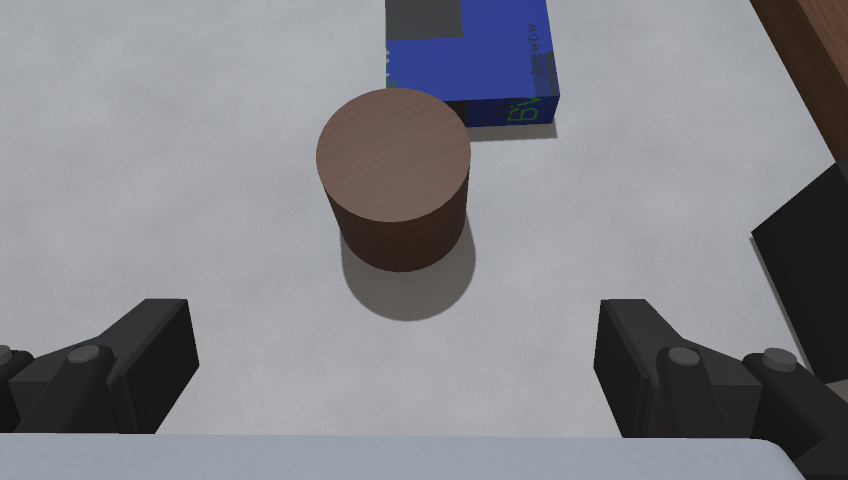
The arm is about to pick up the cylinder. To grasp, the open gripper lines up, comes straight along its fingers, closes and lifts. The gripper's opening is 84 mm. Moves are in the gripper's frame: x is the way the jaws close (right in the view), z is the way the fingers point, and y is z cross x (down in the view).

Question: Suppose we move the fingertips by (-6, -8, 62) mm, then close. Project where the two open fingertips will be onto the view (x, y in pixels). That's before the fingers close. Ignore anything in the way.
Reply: (249, 203) and (528, 202)

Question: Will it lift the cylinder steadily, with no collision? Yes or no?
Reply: No

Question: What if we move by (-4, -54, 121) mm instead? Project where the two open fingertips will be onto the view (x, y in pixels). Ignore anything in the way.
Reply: (289, 31) and (519, 28)

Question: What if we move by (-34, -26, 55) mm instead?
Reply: (137, 151) and (435, 149)

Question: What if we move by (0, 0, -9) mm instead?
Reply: (177, 355) and (607, 357)

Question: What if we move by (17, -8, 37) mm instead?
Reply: (308, 233) and (630, 232)

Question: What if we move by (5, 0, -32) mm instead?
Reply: (149, 436) and (679, 440)

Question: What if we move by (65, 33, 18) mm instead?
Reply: (491, 407) and (824, 409)

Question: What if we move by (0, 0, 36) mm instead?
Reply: (246, 262) and (563, 262)
